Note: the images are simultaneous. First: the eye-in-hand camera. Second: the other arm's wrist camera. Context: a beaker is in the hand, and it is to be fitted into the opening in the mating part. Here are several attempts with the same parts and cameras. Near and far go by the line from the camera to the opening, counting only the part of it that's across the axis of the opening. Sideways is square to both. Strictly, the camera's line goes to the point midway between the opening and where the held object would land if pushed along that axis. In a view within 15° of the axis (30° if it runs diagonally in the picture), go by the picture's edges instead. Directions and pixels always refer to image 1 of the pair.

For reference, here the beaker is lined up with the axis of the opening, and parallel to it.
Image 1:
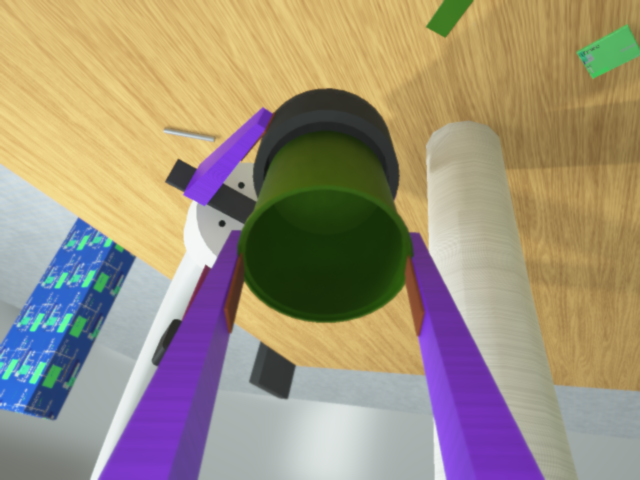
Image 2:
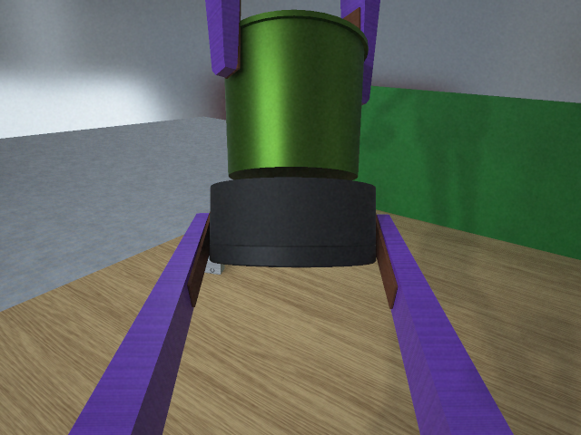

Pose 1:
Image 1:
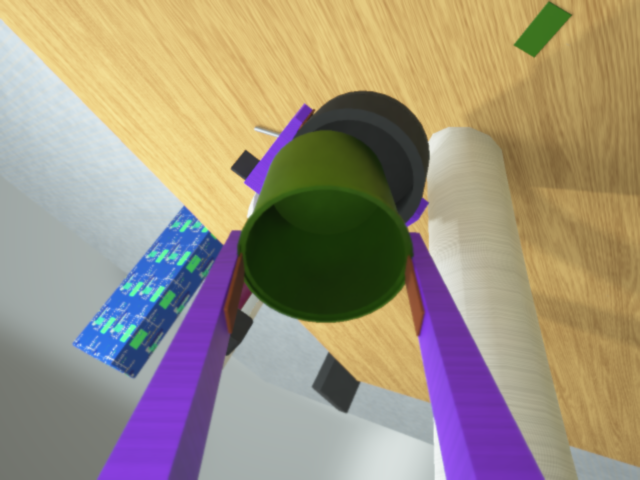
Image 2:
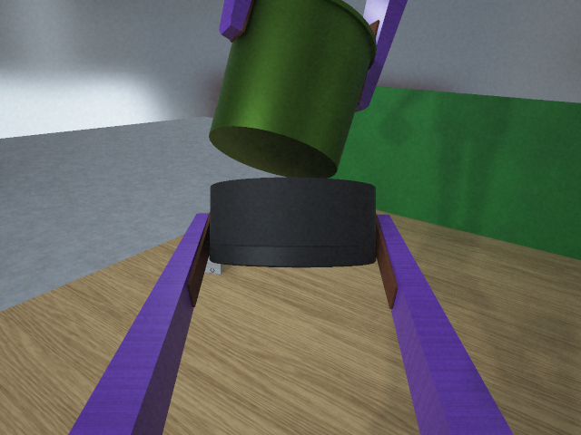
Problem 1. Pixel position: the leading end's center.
(325, 187)

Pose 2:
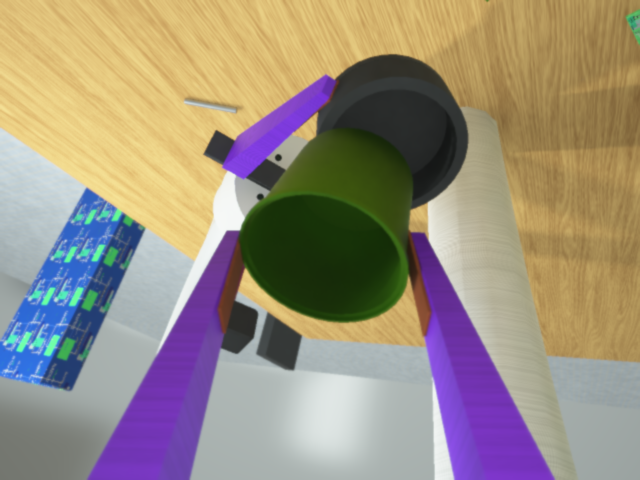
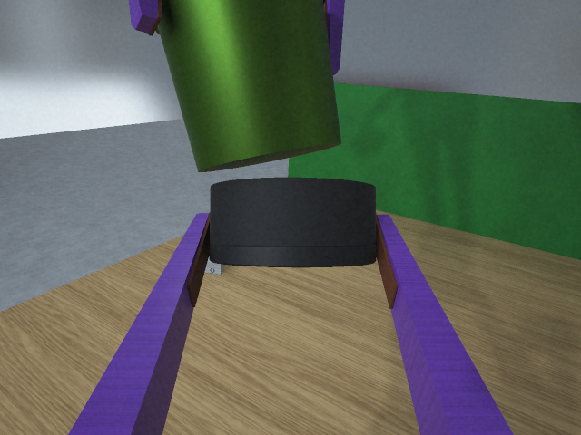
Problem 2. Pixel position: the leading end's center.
(352, 183)

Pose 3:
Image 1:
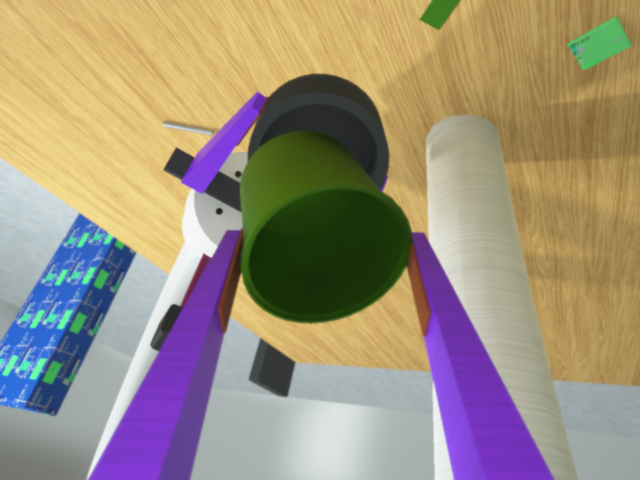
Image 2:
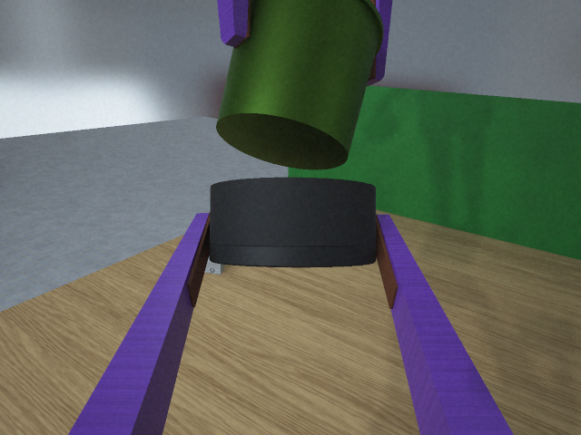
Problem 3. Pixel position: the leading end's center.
(300, 187)

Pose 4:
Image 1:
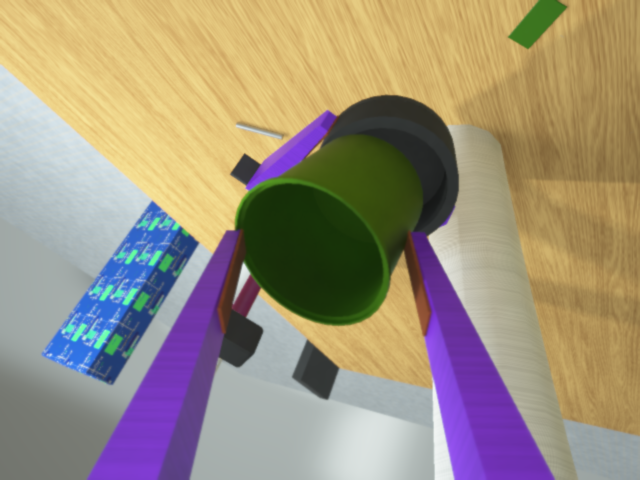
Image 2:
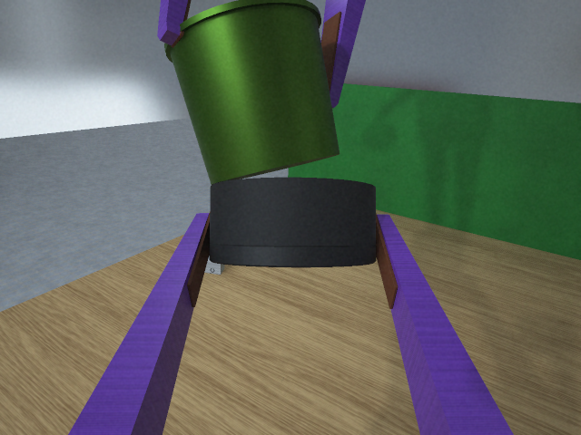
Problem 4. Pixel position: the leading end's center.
(363, 192)

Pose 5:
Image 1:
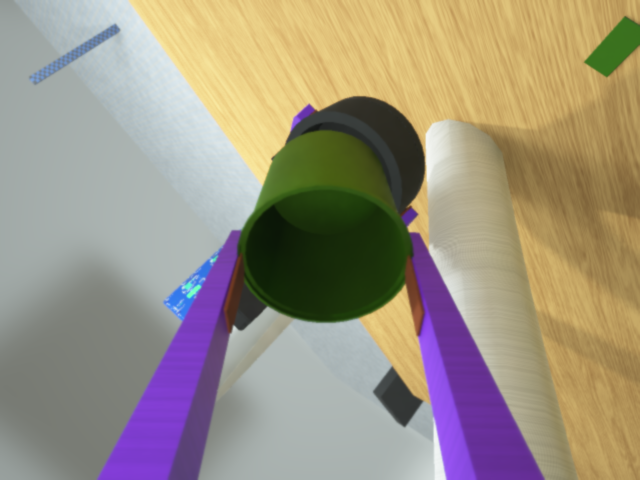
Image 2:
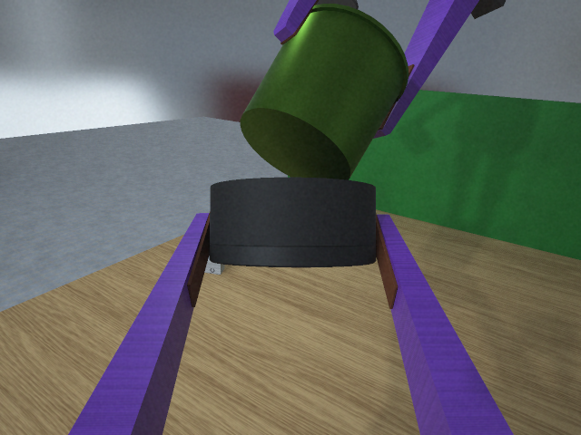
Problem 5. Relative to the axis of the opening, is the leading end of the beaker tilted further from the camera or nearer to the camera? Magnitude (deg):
Further, 22°
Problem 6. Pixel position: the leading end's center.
(325, 187)
